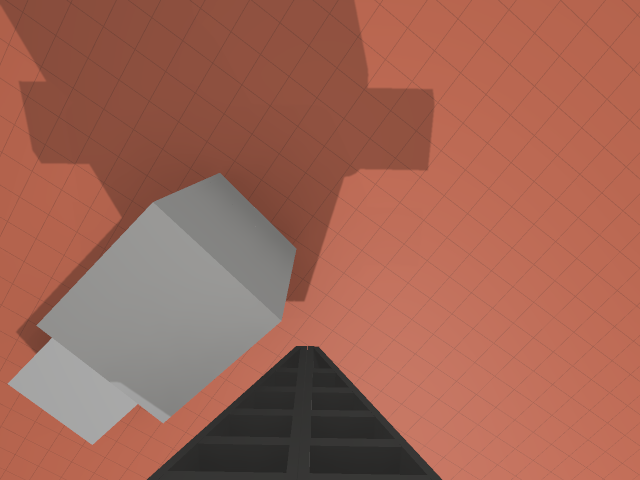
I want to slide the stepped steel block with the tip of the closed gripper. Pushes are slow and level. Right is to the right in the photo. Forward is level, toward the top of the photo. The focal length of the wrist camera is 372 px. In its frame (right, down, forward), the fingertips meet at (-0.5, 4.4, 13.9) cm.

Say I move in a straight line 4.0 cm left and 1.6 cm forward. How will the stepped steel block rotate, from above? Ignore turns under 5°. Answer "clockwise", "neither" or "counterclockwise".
neither

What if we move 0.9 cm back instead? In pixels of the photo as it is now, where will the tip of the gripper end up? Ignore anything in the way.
(307, 378)

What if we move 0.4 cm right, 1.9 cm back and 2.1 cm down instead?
(318, 366)

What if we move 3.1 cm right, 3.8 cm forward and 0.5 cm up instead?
(400, 267)

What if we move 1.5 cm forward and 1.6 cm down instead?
(308, 301)
